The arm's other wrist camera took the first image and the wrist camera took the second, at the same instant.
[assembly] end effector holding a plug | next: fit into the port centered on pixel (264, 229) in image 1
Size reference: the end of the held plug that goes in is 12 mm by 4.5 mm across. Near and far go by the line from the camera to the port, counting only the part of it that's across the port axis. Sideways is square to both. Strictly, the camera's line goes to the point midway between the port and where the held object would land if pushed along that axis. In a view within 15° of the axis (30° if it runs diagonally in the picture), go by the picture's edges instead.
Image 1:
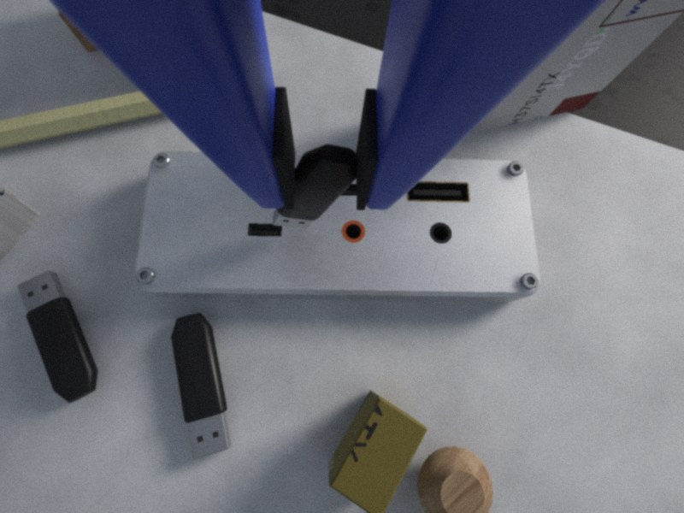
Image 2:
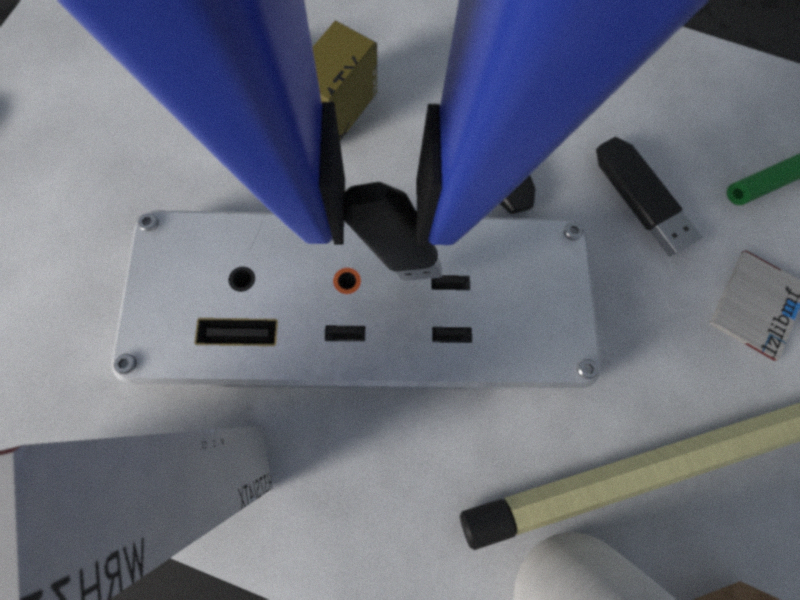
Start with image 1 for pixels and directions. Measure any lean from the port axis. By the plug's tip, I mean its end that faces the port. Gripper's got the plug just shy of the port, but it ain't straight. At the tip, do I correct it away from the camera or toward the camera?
Toward
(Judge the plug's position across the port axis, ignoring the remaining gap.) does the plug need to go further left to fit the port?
yes
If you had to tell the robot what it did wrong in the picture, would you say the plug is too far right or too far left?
I'd say it's too far right.
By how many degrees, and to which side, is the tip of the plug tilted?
16.9° to the left
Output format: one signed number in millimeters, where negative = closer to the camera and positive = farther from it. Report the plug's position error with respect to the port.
-3.6
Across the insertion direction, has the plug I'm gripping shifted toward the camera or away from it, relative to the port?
It has shifted toward the camera.
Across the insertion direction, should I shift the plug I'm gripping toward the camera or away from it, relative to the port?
I should shift it away from the camera.
